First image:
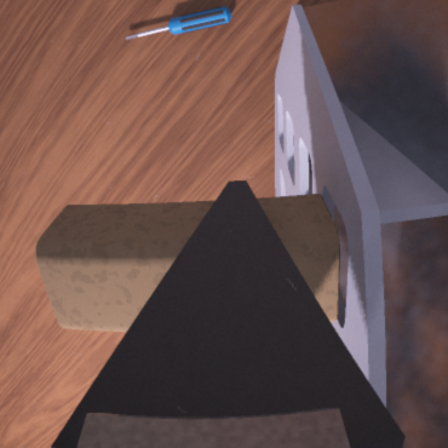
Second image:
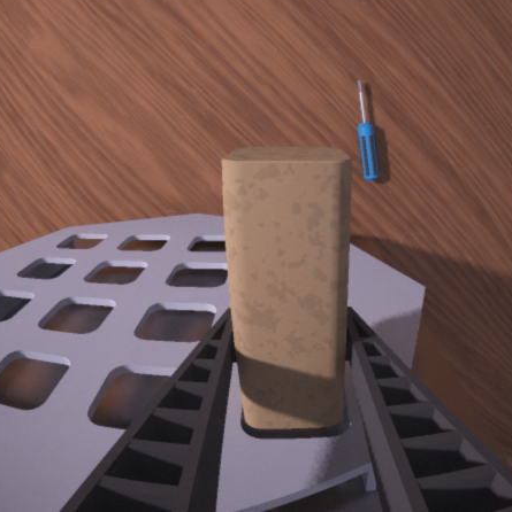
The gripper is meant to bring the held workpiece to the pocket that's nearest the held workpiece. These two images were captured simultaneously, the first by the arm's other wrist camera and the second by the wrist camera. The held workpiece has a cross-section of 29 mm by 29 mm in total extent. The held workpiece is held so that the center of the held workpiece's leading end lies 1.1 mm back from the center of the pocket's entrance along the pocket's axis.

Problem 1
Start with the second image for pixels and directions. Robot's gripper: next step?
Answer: It's lined up and straight, so push it straight in.
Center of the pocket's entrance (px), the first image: (332, 255)
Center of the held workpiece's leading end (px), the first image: (328, 255)
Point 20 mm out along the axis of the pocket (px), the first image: (259, 261)
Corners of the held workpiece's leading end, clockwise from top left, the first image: (319, 189), (340, 236), (337, 326), (318, 269)
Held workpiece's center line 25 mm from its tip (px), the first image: (236, 263)
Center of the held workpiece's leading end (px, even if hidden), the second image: (292, 397)
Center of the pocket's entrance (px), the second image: (294, 401)
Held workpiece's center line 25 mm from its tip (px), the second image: (290, 331)
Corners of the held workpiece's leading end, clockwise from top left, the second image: (250, 370), (332, 368), (343, 425), (245, 428)
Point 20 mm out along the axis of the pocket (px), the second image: (292, 351)
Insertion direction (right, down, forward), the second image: [-0.02, 0.97, 0.24]
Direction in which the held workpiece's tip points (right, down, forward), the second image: [-0.02, 0.97, 0.24]
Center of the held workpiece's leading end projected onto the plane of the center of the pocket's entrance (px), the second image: (292, 399)
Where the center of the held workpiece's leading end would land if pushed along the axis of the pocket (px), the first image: (332, 255)
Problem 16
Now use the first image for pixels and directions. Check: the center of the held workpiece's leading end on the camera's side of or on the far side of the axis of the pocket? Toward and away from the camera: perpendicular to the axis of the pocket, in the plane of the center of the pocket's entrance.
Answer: Far side
